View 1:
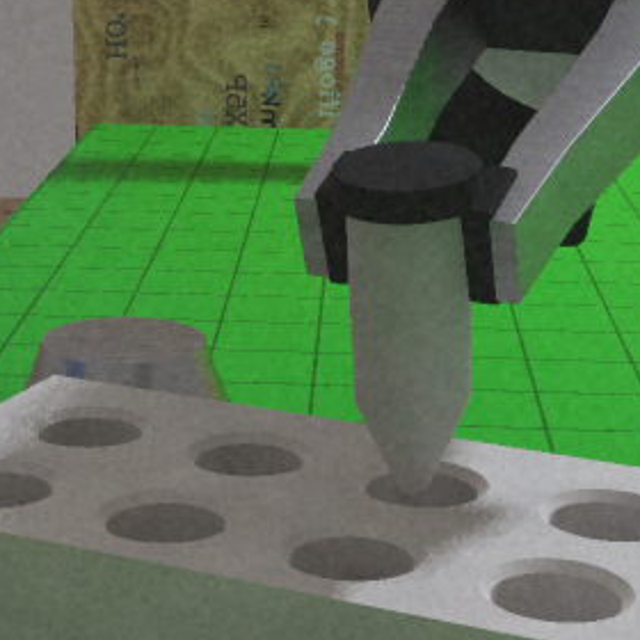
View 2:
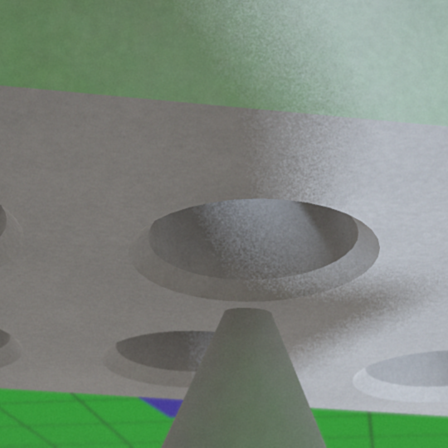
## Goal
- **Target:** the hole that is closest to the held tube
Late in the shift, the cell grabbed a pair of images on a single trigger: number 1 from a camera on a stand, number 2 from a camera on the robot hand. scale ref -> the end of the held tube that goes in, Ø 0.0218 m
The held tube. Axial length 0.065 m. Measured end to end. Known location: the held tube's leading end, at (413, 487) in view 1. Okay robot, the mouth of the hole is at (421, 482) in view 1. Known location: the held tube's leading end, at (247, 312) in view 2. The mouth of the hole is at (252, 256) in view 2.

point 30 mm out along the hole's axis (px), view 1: (429, 337)
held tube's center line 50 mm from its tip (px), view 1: (408, 243)
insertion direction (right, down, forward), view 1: [-0.02, 0.92, 0.38]
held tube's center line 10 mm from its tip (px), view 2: (245, 400)
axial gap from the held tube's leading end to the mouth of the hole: 3 mm
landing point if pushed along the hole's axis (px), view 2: (247, 291)
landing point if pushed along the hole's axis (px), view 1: (413, 500)
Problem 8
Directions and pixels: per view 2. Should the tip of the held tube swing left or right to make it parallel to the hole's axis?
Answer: left
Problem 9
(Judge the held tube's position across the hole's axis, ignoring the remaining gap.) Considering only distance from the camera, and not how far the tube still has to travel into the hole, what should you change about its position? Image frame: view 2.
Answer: Move it closer to the camera
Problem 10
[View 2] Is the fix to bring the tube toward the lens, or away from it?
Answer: Toward the lens, 10 mm.
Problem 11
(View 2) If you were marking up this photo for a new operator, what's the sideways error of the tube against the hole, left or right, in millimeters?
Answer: Left, 1 mm
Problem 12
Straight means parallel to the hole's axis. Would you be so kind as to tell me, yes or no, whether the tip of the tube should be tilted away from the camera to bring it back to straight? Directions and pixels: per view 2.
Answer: Yes
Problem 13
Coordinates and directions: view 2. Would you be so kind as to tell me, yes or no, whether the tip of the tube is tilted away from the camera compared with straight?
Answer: No
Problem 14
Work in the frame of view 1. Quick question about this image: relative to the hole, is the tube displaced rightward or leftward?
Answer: It's displaced leftward.
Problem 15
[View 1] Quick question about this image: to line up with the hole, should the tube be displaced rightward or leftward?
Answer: It should be displaced rightward.
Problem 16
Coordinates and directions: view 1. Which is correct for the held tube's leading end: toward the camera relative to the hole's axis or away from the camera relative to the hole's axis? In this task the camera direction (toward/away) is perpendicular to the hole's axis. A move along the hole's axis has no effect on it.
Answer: toward
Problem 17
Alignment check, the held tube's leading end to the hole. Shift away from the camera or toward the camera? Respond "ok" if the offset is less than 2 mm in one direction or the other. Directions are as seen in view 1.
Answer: away
